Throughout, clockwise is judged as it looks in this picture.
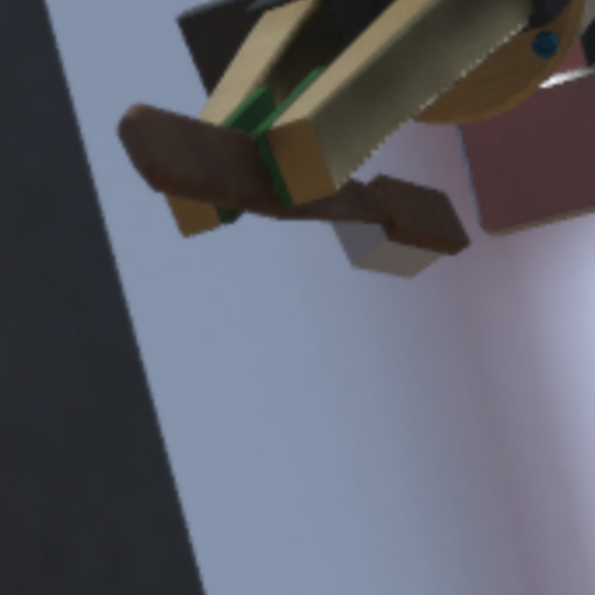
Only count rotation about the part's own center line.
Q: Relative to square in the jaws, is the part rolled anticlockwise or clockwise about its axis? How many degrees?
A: 19° anticlockwise
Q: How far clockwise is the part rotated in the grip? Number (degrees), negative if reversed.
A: -19
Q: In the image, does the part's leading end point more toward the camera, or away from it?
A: Toward
